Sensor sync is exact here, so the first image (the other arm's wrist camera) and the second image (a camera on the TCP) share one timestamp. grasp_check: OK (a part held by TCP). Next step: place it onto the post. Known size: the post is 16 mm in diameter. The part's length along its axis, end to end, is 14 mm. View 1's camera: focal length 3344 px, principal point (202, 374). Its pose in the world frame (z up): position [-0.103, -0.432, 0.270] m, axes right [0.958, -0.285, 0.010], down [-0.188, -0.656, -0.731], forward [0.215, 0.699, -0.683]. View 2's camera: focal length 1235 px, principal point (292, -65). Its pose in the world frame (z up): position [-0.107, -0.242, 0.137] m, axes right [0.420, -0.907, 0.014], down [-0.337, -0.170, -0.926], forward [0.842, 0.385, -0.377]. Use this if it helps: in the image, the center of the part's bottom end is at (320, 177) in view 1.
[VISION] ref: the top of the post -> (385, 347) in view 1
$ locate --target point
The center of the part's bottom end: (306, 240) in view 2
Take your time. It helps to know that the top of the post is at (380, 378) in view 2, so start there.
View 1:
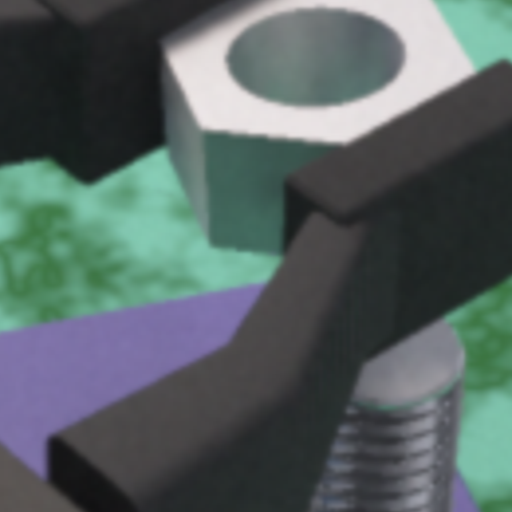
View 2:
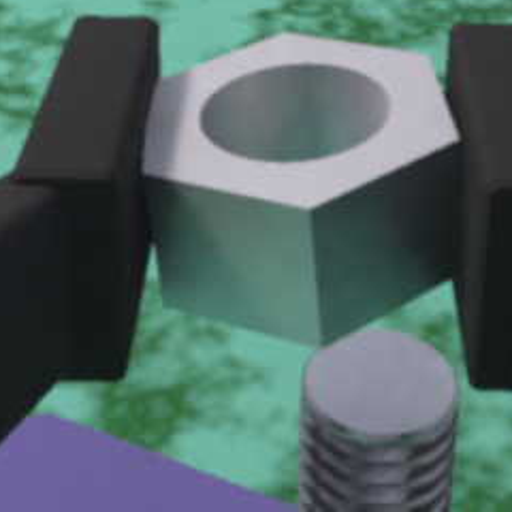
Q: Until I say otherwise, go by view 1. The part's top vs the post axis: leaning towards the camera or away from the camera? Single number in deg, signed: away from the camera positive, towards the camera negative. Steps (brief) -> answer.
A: If it were straight, the part would be seen about 50° from end-on
It's seen about 54° from end-on
Its top leans 54 - 50 = 4° away from the camera, so its bottom points towards the camera
=> 4
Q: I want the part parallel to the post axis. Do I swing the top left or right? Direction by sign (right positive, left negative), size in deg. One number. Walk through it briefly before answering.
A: Bottom at (320, 177)
10 mm back along its center line: (317, 89)
If it were straight, that would be at (324, 93)
The difference has a component of 7.6 px left
At about 10.91 px/mm, that's 7.6 / 10.91 = 0.7 mm
Its top leans asin(0.7 / 10) = 4° that way, so its bottom points right
=> 4
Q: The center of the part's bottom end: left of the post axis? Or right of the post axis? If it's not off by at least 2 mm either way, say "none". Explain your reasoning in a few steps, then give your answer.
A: Bottom at (320, 177), post at (385, 347)
Gap along the axis ≈ 17.8 mm
Pushed straight on, it lands at (314, 318)
Its miss has a component of 72.1 px left
Scale that way ≈ 10.33 px/mm
Offset = 72.1 / 10.33 = 7.0 mm
=> Left
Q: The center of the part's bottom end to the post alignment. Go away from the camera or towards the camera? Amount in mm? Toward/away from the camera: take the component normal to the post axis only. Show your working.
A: View 1: bottom at (320, 177), post at (385, 347)
View 2: bottom at (306, 240), post at (380, 378)
Let g be the gap along the axis, d the offset away from view 1's camera, and s the offset to the right in view 1
s ≈ -7.0 mm
In view 1 it looks 15.5 mm out along the axis: 0.74 g + 0.68 d + 0.01 s = 15.5
In view 2 it looks -7.2 mm across the axis (right is positive): -0.77 d + 0.64 s = -7.2
Solving: g = 17.8 mm, d = 3.5 mm
=> Towards, 3.5 mm
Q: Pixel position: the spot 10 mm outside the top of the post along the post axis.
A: (390, 269)
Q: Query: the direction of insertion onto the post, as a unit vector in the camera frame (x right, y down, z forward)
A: [-0.01, 0.73, 0.68]
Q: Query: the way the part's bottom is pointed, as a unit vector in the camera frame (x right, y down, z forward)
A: [0.06, 0.77, 0.63]
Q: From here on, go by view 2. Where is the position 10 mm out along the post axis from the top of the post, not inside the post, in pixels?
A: (384, 295)
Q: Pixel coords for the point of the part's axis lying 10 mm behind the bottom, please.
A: (298, 145)
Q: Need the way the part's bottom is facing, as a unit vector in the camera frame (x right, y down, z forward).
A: [0.08, 0.92, 0.38]
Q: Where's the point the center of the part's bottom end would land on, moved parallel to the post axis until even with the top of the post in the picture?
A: (303, 395)
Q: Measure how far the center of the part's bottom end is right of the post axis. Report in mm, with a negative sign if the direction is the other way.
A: -7.3
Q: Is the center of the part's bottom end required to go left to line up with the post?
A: No
